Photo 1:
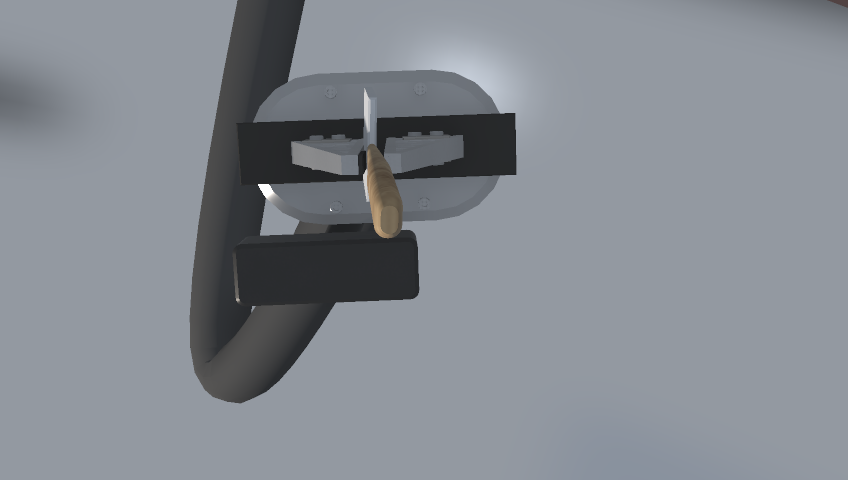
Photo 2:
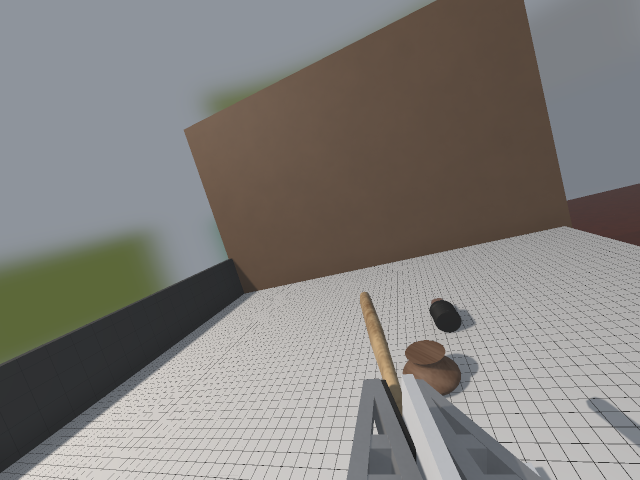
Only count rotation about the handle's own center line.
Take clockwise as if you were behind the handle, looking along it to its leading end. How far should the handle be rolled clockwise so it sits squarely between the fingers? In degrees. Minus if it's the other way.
3.7
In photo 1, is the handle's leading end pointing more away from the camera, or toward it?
toward
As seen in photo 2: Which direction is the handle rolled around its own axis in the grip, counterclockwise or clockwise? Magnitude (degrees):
counterclockwise, 3.7 degrees
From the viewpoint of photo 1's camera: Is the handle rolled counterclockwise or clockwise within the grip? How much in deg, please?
clockwise, 3.7 degrees
